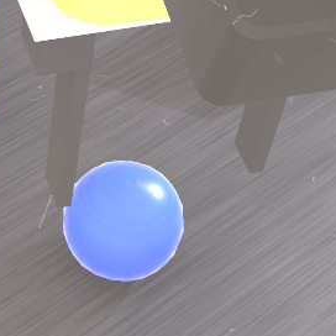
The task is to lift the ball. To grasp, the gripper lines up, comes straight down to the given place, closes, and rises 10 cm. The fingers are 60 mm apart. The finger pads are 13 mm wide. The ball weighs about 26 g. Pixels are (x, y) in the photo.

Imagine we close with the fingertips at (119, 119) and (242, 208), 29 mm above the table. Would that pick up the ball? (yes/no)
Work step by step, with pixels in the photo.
Way in: clear.
Between the pads: nothing. They close 4 mm to the side of it.
Answer: no
